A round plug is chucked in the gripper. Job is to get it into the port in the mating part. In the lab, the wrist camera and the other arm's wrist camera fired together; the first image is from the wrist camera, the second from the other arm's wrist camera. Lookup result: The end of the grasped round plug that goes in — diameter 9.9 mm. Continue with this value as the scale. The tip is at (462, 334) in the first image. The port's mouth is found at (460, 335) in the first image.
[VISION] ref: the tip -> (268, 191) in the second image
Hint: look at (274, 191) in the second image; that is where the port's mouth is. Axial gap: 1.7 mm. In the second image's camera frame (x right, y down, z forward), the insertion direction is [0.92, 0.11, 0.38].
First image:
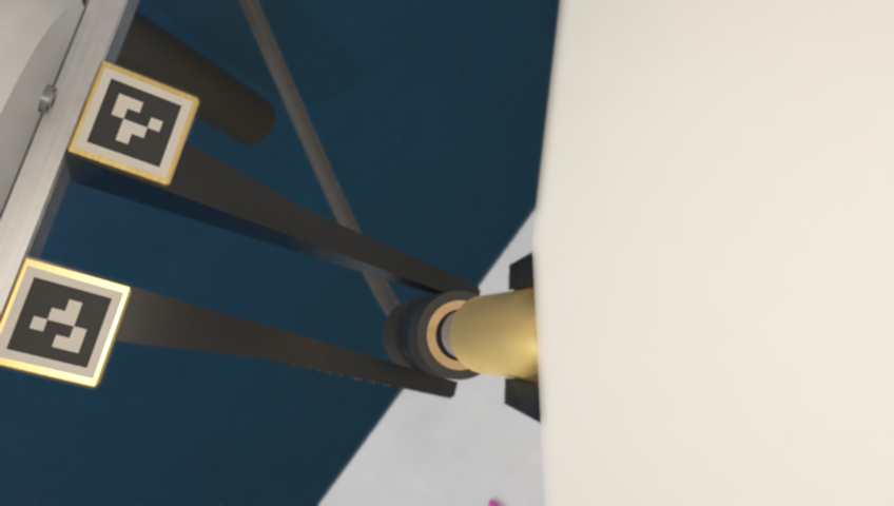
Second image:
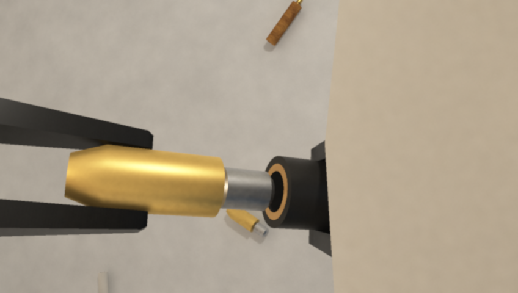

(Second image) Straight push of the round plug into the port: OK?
Yes. It's lined up and straight, so push it straight in.
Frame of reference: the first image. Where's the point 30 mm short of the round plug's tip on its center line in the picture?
(520, 334)
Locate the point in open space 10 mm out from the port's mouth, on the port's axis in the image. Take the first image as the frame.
(476, 335)
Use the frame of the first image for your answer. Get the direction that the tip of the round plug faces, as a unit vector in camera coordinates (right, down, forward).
[-0.30, 0.10, 0.95]
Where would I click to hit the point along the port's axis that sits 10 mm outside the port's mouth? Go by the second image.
(237, 188)
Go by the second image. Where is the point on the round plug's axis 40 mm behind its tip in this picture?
(98, 177)
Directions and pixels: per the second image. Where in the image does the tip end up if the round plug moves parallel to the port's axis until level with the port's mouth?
(274, 192)
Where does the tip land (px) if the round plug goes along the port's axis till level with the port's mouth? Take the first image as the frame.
(460, 334)
